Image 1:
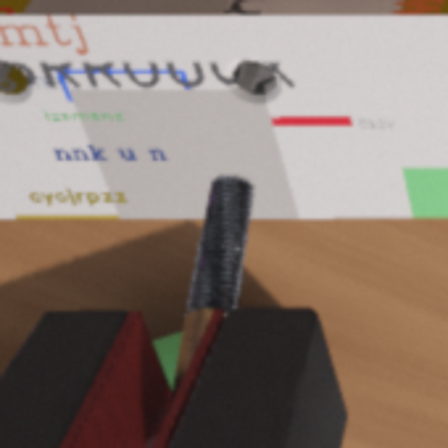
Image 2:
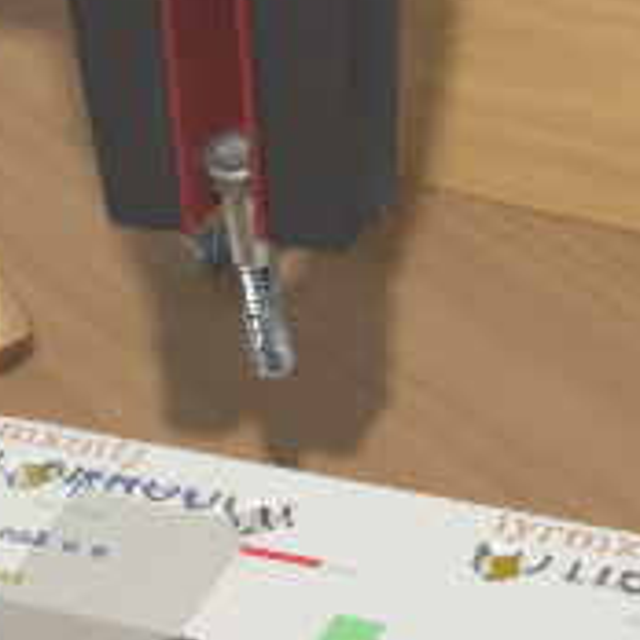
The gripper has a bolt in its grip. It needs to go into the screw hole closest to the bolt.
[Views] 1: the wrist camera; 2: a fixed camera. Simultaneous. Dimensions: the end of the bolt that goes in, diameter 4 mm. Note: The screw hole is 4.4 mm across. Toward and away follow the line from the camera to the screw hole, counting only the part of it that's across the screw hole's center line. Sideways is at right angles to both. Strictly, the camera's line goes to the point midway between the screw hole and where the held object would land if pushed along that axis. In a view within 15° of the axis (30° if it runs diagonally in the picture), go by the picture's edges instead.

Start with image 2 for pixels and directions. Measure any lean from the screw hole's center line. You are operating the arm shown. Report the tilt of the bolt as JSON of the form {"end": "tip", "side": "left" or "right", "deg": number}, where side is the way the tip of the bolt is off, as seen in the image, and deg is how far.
{"end": "tip", "side": "right", "deg": 3}

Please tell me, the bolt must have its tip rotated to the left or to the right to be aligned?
To the left.
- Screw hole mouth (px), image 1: (253, 81)
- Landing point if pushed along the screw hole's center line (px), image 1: (279, 70)
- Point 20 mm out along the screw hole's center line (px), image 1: (199, 211)
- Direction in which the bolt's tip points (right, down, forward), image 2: [0.05, 0.68, 0.73]
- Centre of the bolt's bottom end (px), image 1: (233, 186)

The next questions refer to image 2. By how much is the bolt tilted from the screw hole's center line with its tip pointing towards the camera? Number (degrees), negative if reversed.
-13

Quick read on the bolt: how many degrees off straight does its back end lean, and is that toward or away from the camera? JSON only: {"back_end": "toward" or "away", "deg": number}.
{"back_end": "toward", "deg": 13}

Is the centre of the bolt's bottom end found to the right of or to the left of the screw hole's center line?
Right

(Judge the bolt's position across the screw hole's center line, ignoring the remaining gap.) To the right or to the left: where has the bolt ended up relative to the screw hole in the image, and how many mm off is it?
To the right, 3 mm
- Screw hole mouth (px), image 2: (256, 515)
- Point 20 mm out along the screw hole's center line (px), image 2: (237, 347)
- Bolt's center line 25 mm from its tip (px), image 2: (238, 168)
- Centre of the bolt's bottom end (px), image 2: (273, 362)
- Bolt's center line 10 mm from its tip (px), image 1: (217, 277)
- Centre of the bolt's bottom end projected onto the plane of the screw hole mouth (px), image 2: (289, 512)

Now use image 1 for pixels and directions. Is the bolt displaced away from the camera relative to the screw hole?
No

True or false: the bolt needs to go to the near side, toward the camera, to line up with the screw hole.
False

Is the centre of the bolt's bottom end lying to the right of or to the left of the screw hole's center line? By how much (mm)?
Right, 2 mm

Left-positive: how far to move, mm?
2 mm

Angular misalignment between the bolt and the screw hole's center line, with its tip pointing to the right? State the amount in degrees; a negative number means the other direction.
-9

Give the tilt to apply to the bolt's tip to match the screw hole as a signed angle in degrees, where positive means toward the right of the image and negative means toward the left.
+9°
